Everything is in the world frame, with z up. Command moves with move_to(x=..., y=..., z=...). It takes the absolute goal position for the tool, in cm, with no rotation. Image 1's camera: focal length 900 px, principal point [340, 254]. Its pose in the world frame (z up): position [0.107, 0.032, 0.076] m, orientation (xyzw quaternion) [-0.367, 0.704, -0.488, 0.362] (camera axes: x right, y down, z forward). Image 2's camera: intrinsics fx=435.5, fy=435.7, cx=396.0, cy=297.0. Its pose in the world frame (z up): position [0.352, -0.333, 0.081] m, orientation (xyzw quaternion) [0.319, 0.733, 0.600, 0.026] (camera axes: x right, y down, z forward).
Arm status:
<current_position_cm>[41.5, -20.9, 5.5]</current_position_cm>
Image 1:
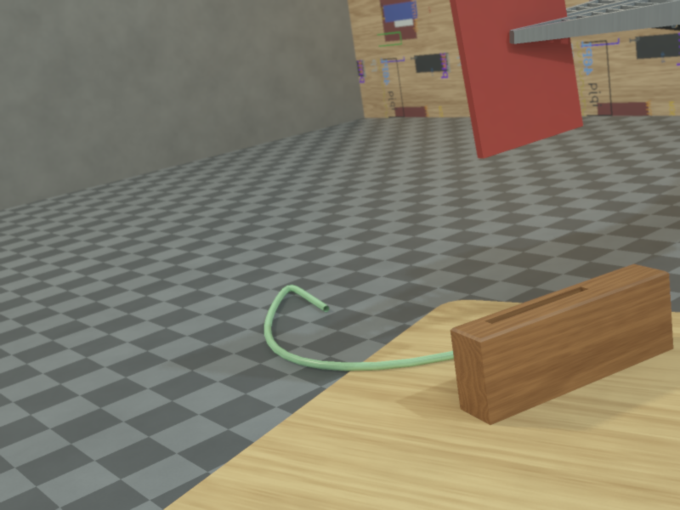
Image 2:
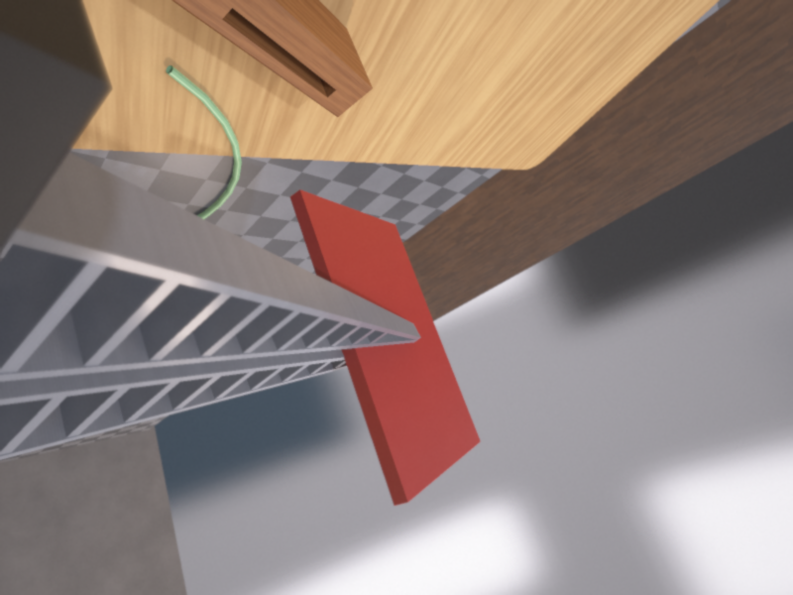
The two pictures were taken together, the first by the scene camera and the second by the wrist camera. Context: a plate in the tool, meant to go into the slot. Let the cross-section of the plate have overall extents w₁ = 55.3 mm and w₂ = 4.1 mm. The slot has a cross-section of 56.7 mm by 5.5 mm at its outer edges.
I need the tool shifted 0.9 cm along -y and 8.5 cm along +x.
move_to(x=50.0, y=-21.8, z=5.5)
